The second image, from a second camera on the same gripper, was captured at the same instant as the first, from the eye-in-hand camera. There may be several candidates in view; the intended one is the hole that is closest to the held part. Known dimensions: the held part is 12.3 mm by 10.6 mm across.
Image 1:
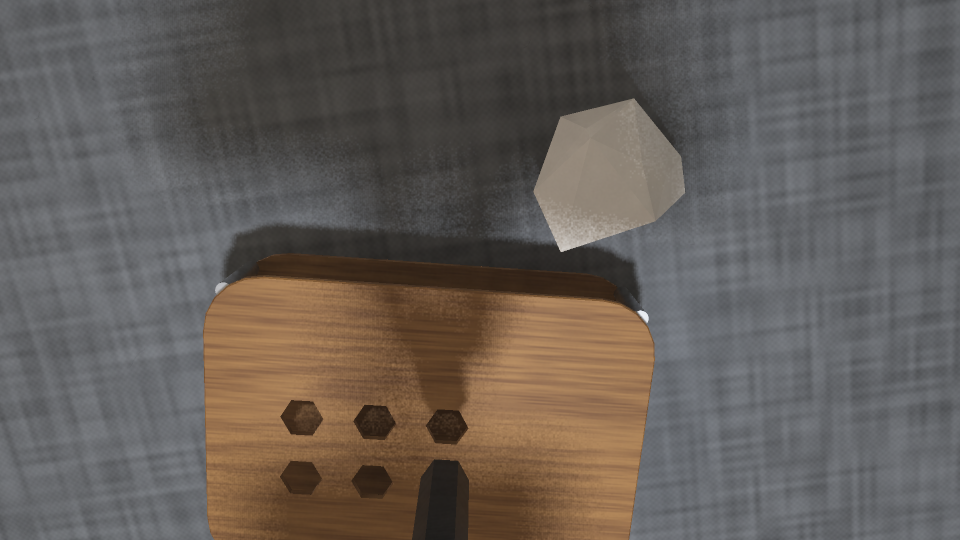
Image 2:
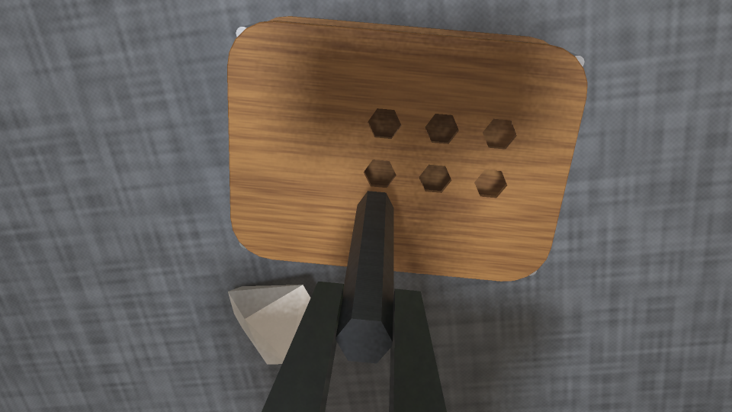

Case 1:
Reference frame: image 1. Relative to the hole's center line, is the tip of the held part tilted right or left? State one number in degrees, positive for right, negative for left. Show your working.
Tip at (444, 478)
20 mm back along its center line: (441, 526)
If it were straight, that would be at (441, 525)
The difference has a component of 0.6 px left
At about 4.42 px/mm, that's 0.6 / 4.42 = 0.1 mm
Its rear end leans asin(0.1 / 20) = 0° that way
Answer: 0
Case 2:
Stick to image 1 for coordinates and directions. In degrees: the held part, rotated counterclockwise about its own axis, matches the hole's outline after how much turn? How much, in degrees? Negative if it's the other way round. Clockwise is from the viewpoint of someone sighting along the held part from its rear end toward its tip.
0
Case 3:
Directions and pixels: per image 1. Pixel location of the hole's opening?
(447, 427)
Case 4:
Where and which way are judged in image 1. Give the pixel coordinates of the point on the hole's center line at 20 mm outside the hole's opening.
(444, 461)
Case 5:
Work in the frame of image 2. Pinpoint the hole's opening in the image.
(379, 173)
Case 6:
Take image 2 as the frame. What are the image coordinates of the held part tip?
(375, 206)
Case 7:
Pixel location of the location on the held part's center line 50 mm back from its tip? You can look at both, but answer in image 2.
(369, 283)
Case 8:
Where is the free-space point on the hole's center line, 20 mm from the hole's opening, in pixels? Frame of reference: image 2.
(378, 192)
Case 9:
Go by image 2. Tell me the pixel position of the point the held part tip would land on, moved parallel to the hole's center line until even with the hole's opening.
(378, 176)
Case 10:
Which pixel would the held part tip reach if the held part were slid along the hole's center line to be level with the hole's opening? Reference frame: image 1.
(448, 423)
